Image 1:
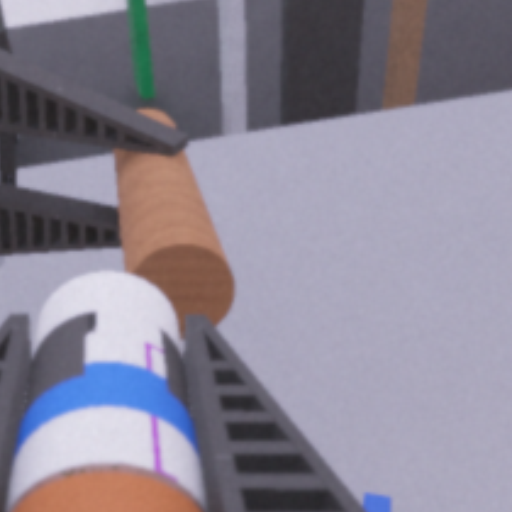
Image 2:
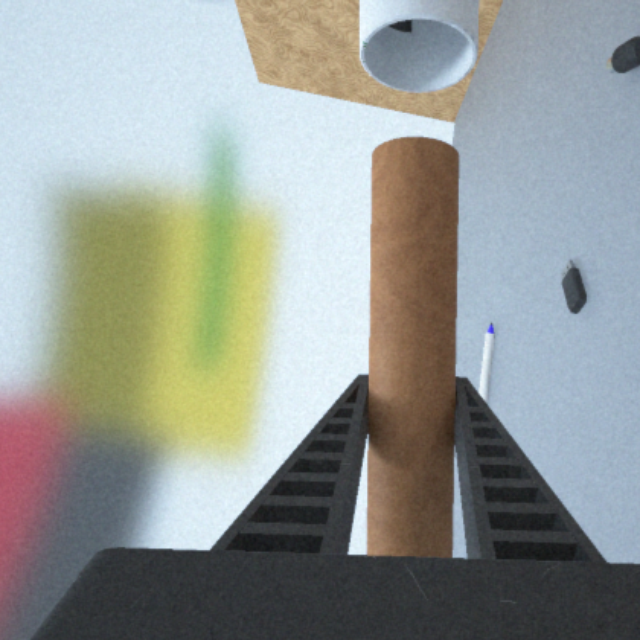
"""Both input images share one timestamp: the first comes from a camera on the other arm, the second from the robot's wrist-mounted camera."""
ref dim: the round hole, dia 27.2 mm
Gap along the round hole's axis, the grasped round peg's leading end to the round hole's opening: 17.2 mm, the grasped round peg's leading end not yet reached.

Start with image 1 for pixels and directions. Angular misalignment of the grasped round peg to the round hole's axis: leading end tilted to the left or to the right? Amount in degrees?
Right, 1.3 degrees
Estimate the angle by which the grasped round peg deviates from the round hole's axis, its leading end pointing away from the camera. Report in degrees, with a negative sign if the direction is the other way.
0.3
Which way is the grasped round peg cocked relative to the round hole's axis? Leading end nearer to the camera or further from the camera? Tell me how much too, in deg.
Further, 0.3 degrees
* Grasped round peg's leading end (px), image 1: [181, 293]
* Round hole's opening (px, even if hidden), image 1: [107, 333]
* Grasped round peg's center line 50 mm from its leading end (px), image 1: [162, 213]
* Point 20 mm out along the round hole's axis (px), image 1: [107, 289]
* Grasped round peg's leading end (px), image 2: [415, 158]
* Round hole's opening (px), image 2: [418, 59]
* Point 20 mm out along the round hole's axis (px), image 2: [417, 140]
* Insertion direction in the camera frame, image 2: [0.01, -1.00, -0.04]
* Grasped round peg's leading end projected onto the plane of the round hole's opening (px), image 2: [416, 98]
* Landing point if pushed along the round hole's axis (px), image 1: [188, 332]
